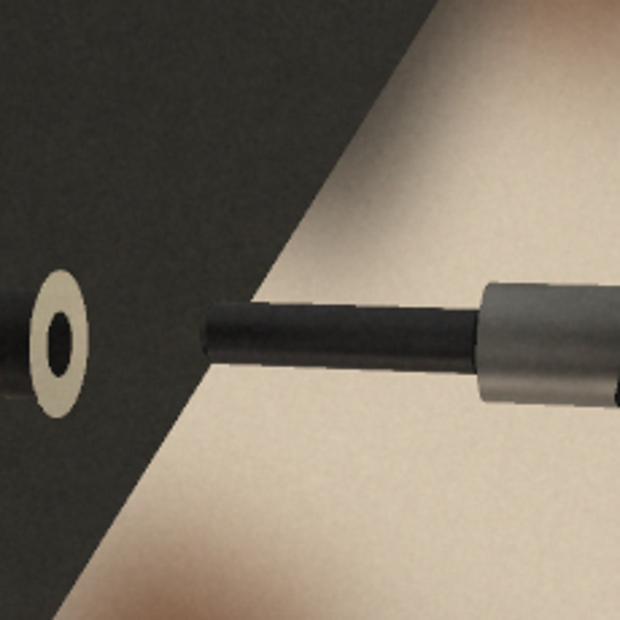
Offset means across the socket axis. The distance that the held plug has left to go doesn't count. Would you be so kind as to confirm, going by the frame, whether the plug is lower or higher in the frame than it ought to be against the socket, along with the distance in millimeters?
Higher, 1.1 mm
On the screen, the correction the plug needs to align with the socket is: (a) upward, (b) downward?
(b) downward
